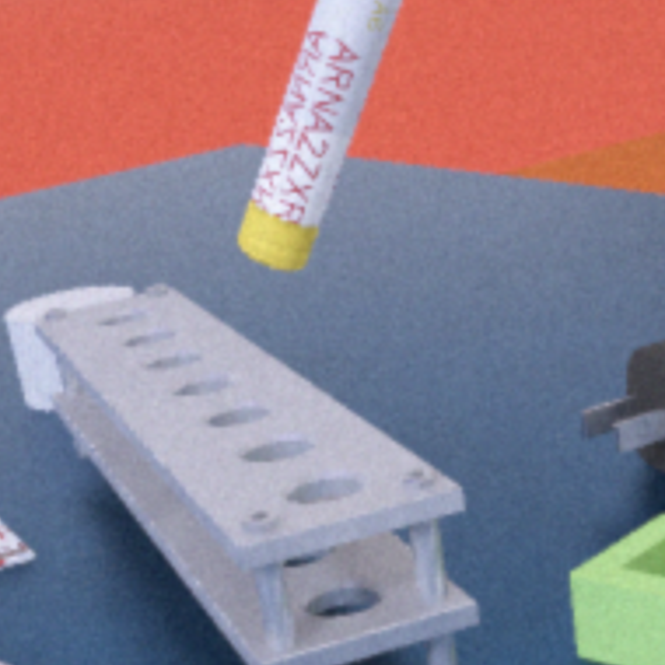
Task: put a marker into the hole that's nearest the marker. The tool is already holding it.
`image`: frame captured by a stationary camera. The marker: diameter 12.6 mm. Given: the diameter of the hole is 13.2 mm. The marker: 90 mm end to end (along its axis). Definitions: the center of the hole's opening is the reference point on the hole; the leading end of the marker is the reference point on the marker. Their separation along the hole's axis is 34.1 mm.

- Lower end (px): (270, 257)
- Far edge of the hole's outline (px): (276, 436)
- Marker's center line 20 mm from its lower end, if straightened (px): (249, 139)
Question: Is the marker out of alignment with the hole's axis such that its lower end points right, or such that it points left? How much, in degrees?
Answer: 28° left
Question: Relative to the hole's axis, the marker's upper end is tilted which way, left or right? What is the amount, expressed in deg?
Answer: 28° right
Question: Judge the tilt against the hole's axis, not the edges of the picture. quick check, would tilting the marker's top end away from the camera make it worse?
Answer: no
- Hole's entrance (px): (277, 446)
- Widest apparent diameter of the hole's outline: 72 px
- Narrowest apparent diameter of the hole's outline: 22 px
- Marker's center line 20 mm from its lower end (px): (308, 148)
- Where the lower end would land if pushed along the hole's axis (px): (301, 442)
